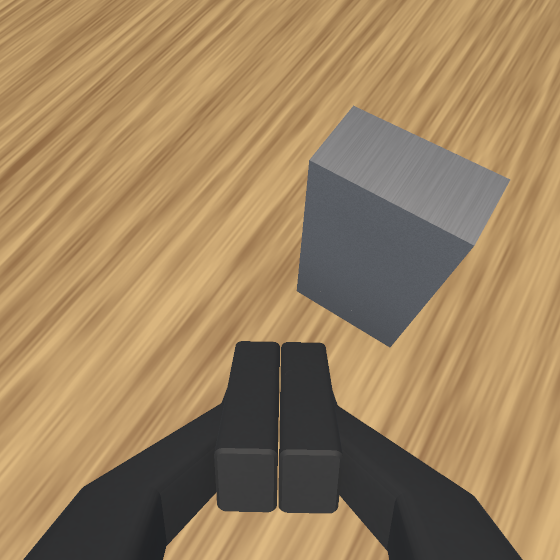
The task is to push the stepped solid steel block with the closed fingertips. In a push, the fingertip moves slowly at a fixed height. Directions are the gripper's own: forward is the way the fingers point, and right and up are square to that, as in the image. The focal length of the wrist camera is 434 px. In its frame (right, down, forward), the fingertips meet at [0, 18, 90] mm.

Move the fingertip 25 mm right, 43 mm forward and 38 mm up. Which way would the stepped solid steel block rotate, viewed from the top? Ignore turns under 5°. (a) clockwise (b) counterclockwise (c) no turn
a

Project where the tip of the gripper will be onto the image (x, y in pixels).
[381, 153]

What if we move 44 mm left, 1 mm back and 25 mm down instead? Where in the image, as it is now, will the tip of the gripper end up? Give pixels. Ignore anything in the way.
[84, 458]

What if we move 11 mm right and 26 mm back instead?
[352, 468]

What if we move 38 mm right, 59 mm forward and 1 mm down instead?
[396, 269]

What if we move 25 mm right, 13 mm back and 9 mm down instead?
[412, 448]

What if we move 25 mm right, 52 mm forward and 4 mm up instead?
[361, 261]

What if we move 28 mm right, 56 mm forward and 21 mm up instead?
[376, 205]

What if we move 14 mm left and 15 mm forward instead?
[222, 328]
